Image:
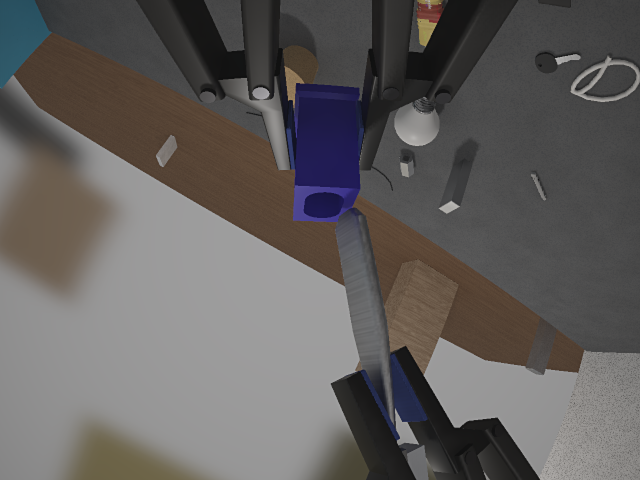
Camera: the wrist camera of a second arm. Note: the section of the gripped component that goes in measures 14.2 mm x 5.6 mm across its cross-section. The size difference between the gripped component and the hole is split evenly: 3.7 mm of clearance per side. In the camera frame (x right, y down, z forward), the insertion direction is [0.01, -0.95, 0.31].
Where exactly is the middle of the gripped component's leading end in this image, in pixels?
(348, 212)
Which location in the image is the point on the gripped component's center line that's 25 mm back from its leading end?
(361, 284)
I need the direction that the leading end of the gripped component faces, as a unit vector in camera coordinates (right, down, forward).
[-0.15, -0.94, 0.31]
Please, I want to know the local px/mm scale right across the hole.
2.9
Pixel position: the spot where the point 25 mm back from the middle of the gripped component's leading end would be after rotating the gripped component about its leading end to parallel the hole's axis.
(349, 285)
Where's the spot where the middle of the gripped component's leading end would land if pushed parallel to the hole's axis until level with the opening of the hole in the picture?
(347, 206)
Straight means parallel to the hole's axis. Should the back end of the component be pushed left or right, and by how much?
Left, 9.1°
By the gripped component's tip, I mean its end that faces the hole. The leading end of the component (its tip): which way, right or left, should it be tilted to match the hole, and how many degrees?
Right, 9.1°
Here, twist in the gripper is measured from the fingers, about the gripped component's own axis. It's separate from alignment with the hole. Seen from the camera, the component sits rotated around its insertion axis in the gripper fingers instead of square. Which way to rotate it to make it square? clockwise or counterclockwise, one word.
counterclockwise
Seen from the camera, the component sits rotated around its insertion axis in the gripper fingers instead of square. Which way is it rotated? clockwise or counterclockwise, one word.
clockwise
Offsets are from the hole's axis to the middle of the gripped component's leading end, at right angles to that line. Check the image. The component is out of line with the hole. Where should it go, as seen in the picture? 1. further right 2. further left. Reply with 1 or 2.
2
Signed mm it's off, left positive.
-8.5 mm
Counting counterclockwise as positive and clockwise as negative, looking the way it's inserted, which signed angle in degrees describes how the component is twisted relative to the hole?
-25.8°
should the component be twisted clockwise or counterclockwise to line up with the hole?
counterclockwise
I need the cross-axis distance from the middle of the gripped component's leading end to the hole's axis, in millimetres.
8.5
